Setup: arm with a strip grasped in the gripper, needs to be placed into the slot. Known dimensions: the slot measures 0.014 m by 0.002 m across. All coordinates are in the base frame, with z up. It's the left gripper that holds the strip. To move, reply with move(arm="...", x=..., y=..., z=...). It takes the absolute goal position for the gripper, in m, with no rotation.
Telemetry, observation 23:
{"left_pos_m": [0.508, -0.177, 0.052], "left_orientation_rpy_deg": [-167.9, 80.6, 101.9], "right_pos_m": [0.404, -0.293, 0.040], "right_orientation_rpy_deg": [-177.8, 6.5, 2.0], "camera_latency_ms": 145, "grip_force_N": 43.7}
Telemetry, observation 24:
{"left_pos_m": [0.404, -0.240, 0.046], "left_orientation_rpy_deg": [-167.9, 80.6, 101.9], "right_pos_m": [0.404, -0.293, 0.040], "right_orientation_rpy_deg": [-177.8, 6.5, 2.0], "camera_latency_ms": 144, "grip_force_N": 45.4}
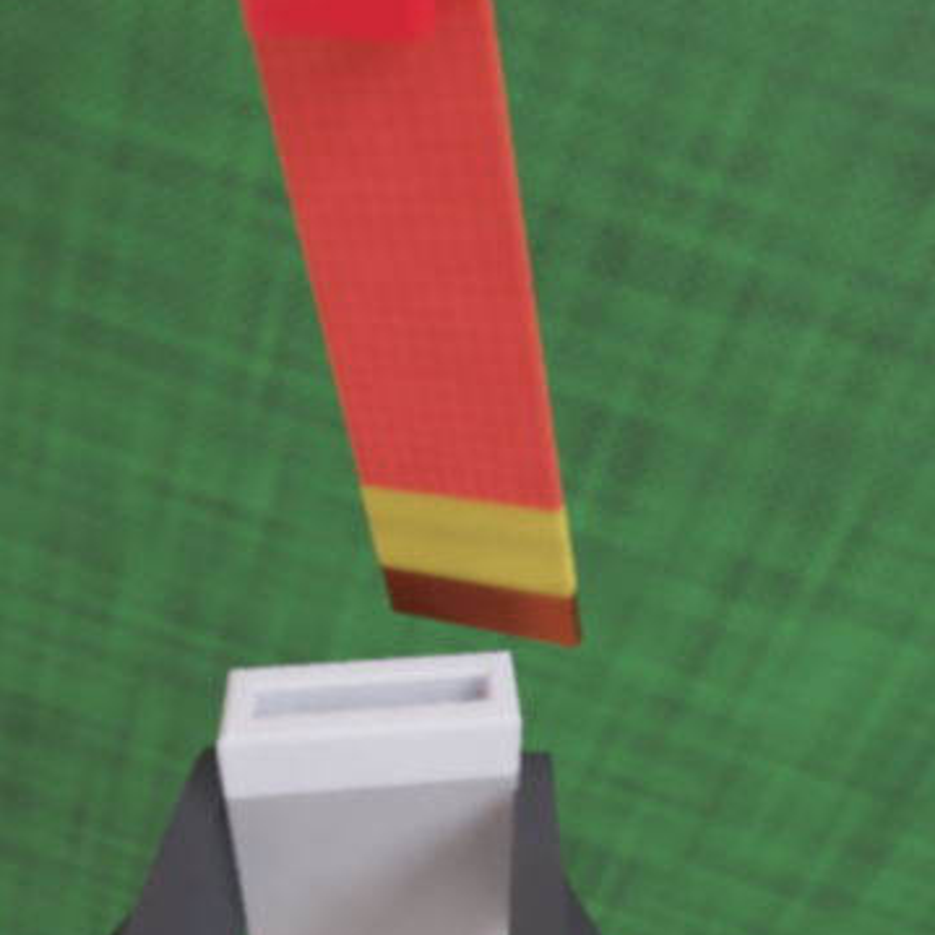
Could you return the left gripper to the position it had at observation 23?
move(arm="left", x=0.508, y=-0.177, z=0.052)
